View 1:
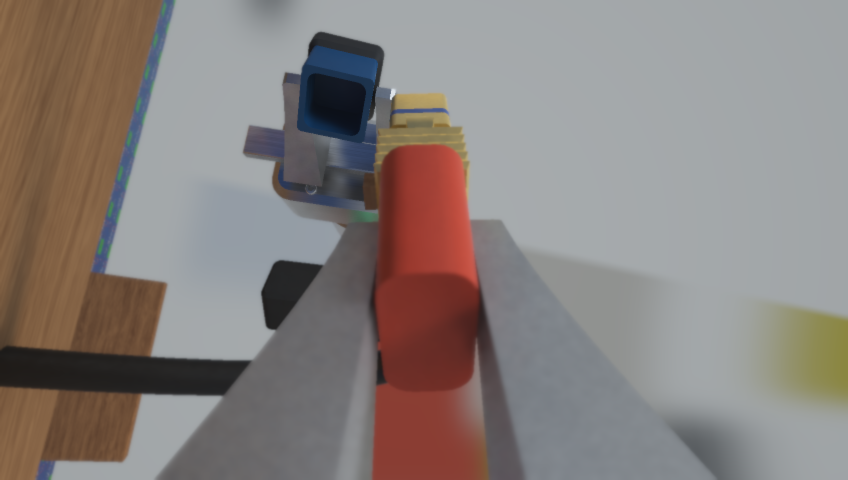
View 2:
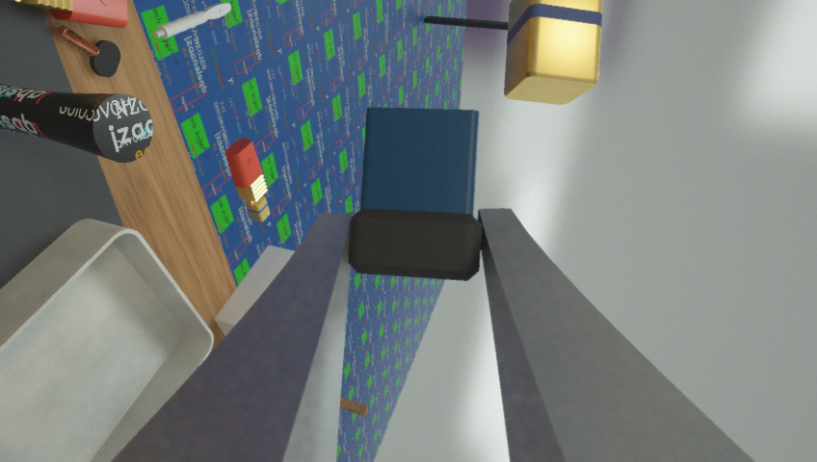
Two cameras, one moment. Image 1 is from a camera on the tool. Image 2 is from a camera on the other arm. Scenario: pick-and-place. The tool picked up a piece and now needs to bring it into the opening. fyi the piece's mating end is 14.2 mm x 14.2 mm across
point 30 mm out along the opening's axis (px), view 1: (317, 156)
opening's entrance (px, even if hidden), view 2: (426, 124)
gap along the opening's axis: 8.5 mm
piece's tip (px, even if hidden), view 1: (419, 118)
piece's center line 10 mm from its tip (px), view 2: (551, 41)
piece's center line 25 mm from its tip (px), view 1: (421, 164)

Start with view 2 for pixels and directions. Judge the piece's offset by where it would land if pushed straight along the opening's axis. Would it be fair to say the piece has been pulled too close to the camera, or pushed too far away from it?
pushed
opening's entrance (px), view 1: (334, 105)

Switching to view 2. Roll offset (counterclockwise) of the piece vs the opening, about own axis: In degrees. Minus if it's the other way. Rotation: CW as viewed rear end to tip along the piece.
+15
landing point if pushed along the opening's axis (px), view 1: (419, 106)
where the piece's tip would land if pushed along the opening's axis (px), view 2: (545, 134)
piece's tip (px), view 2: (548, 91)

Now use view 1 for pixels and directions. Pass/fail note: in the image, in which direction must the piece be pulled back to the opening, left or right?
Left
